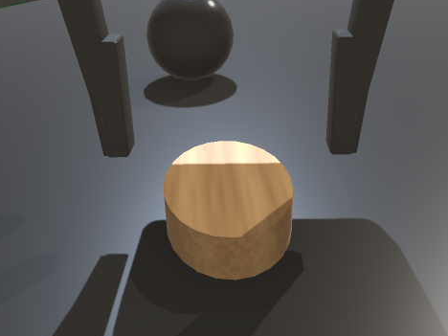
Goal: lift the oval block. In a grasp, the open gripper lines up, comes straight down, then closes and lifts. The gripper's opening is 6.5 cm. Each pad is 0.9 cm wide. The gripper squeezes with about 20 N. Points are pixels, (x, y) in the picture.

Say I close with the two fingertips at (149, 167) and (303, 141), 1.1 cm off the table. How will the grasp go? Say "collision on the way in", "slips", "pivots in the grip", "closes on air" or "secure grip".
slips
